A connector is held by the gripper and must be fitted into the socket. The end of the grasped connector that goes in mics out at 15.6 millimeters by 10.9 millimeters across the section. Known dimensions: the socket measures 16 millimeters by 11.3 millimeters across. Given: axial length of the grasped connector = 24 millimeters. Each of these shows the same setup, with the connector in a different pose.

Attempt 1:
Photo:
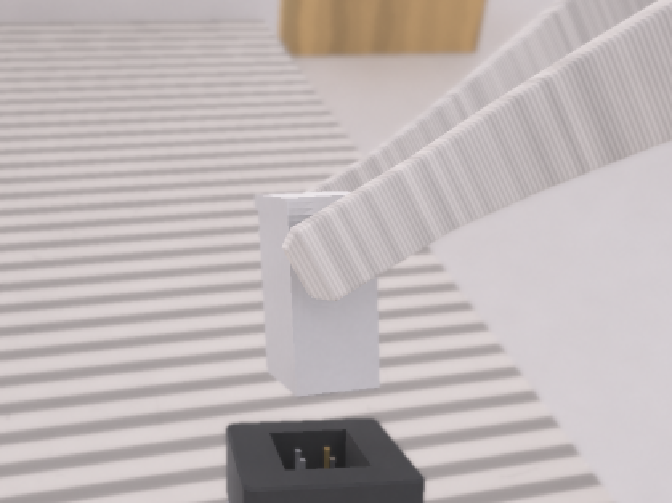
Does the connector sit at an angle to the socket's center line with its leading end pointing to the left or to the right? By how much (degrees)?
3 degrees right
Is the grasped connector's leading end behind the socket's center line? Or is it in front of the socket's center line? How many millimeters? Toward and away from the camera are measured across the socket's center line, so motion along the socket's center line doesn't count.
2 mm in front
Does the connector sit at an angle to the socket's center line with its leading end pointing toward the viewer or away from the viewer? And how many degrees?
1 degree toward
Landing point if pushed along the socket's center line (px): (319,452)

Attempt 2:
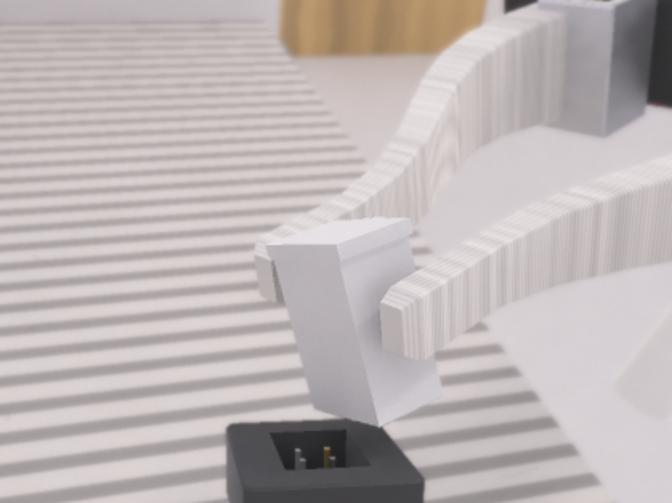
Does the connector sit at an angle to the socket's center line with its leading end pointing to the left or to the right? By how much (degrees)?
15 degrees right
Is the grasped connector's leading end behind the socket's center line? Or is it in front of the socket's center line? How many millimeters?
1 mm behind
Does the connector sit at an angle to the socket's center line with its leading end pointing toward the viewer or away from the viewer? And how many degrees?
3 degrees away
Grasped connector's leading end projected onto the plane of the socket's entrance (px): (375,446)

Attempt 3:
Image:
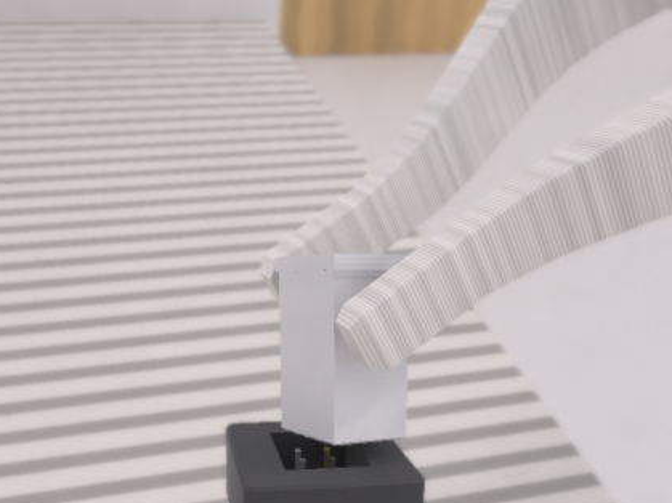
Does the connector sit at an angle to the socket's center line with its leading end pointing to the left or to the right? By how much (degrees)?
2 degrees right
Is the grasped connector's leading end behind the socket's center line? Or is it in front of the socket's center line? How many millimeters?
1 mm behind
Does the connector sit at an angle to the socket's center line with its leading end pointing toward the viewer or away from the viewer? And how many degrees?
8 degrees toward
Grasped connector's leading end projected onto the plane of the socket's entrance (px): (341,447)

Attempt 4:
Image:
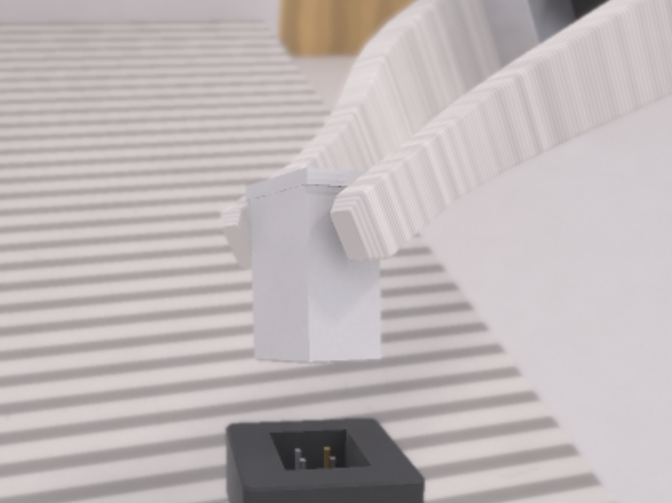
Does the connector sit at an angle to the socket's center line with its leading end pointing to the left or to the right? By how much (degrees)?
2 degrees right
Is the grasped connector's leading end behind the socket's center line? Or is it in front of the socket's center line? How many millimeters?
2 mm behind
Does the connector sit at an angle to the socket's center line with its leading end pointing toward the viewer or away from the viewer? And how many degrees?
11 degrees toward
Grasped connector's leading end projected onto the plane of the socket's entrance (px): (314,443)

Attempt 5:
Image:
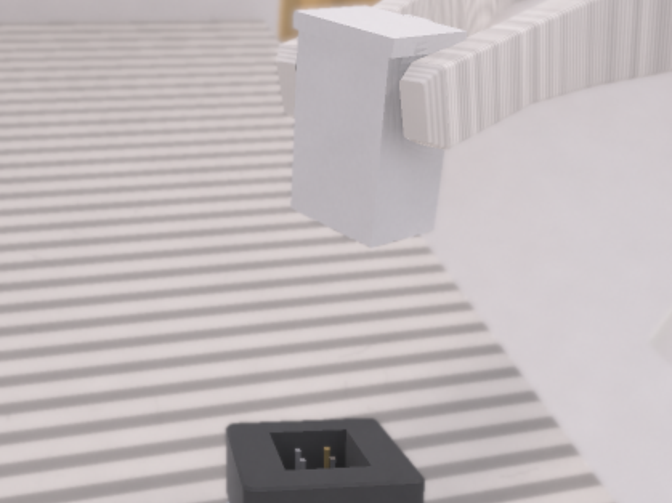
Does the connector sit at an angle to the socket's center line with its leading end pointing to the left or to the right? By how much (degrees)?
3 degrees left
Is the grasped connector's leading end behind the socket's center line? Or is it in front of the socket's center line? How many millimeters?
1 mm behind
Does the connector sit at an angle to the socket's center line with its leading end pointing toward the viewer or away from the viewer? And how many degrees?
16 degrees away
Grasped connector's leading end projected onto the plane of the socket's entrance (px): (354,446)

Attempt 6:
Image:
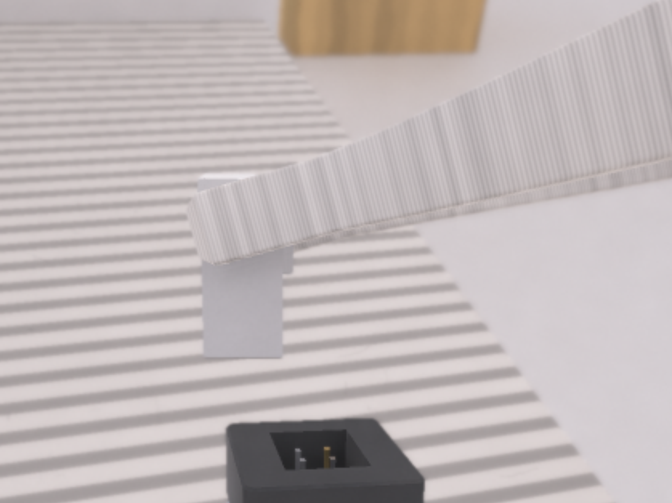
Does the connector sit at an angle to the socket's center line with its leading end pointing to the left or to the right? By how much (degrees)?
0 degrees
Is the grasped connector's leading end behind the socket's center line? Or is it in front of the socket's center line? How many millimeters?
12 mm behind
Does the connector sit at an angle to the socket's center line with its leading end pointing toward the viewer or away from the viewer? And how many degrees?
0 degrees
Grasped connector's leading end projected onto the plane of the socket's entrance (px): (245,422)

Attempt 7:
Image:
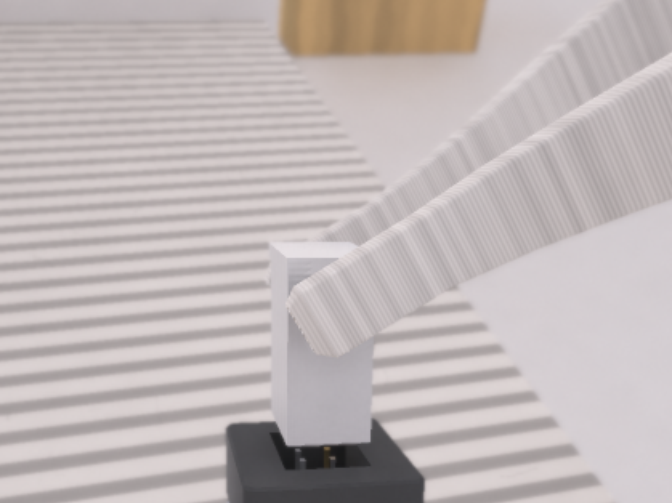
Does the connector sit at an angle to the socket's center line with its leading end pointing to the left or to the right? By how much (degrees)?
0 degrees
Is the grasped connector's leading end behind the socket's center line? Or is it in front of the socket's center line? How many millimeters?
0 mm
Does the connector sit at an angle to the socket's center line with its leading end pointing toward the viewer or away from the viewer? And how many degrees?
0 degrees
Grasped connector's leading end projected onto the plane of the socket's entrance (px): (317,448)

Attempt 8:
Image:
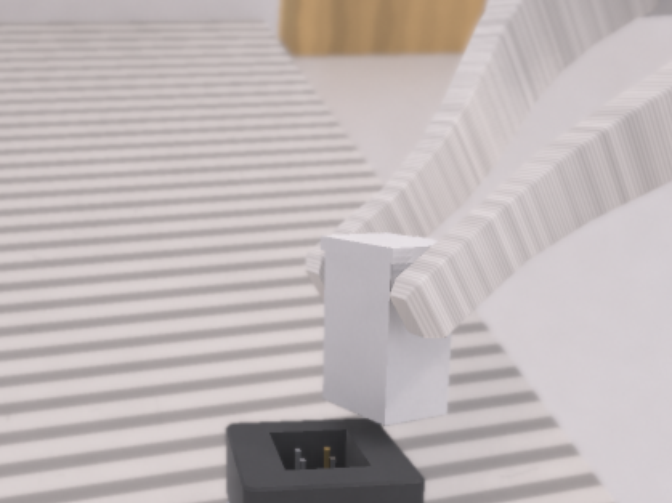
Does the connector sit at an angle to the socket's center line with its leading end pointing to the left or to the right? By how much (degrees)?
0 degrees
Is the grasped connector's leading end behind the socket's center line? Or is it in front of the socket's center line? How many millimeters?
9 mm behind
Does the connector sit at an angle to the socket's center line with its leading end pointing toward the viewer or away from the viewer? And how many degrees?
0 degrees
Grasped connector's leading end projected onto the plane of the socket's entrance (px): (382,430)
